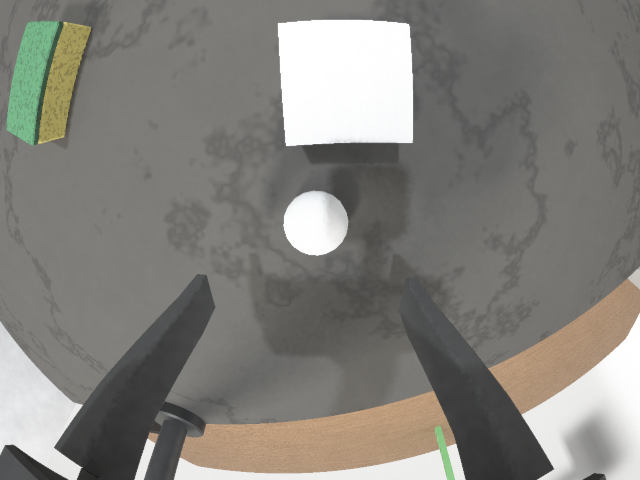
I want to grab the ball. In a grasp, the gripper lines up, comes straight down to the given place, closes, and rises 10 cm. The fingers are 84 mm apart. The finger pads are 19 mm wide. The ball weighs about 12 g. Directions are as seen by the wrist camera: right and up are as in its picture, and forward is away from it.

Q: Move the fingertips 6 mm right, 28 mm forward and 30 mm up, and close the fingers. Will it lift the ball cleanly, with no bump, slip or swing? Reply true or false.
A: true
